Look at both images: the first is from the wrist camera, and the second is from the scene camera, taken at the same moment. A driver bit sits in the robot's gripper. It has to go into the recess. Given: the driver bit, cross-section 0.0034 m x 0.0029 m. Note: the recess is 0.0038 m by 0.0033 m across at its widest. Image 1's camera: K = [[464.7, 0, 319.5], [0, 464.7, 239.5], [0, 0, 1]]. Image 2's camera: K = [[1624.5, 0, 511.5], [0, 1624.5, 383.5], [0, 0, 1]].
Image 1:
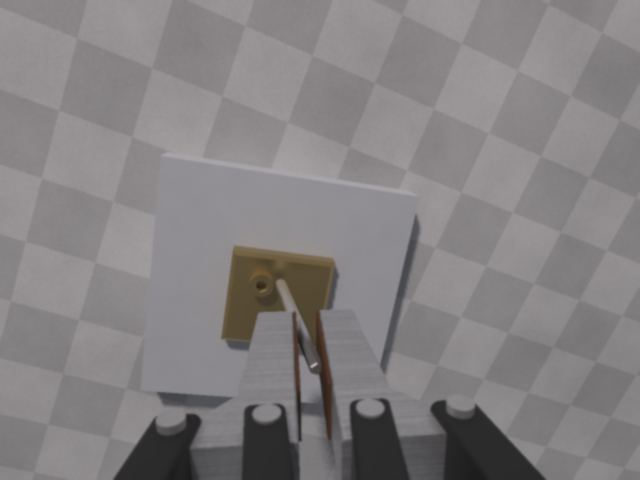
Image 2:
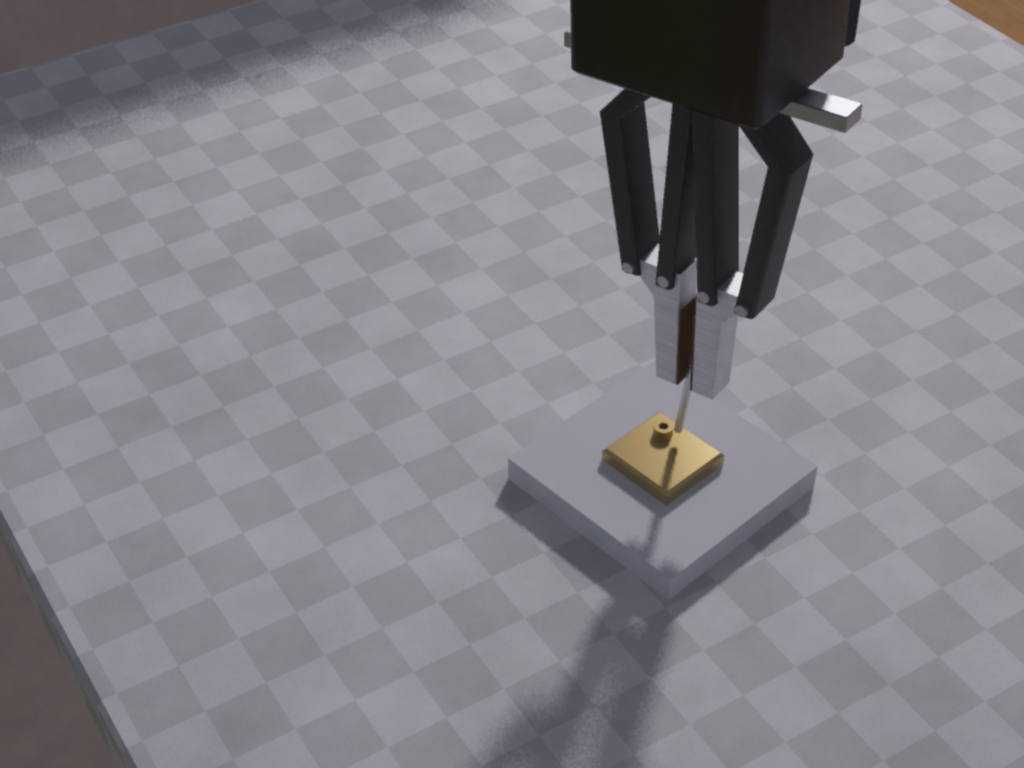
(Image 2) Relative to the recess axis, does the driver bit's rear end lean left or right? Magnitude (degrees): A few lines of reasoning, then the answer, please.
Tip at (678, 430)
30 mm back along its center line: (689, 379)
If it were straight, that would be at (683, 373)
The difference has a component of 6.7 px right
At about 2.67 px/mm, that's 6.7 / 2.67 = 2.5 mm
Its rear end leans asin(2.5 / 30) = 5° that way, so its tip points left
So: 5° right

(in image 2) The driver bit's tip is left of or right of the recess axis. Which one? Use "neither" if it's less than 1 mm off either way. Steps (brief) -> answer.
Tip at (678, 430), recess at (663, 425)
Gap along the axis ≈ 0.3 mm
Pushed straight in, it lands at (677, 431)
Its miss has a component of 14.8 px right
Scale that way ≈ 2.58 px/mm
Offset = 14.8 / 2.58 = 5.7 mm
So: Right

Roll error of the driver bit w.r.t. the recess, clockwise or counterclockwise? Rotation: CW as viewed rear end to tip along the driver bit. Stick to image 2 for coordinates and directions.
Counterclockwise

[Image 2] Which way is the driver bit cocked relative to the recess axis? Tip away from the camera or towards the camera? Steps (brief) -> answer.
Tip at (678, 430)
30 mm back along its center line: (689, 379)
If it were straight, that would be at (683, 373)
The difference has a component of 5.1 px towards the camera
At about 1.76 px/mm, that's 5.1 / 1.76 = 2.9 mm
Its rear end leans asin(2.9 / 30) = 6° that way, so its tip points away from the camera
So: Away

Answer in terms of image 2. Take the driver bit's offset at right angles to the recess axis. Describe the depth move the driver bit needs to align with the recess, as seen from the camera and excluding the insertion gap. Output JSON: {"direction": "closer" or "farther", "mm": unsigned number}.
{"direction": "farther", "mm": 2.3}

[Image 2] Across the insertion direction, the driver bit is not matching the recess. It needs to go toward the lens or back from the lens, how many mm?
Back from the lens, 2.3 mm.
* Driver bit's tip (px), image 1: (280, 283)
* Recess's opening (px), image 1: (261, 286)
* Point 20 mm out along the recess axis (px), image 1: (262, 312)
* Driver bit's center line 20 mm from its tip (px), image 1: (292, 311)
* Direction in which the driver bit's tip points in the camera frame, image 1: [-0.25, -0.31, 0.92]
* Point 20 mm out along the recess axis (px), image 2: (666, 388)
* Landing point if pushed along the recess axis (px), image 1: (280, 282)

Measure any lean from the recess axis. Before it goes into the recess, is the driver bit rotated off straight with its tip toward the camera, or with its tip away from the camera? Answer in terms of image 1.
It's rotated with its tip toward the camera.

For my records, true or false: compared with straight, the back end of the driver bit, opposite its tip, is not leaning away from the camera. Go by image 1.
False
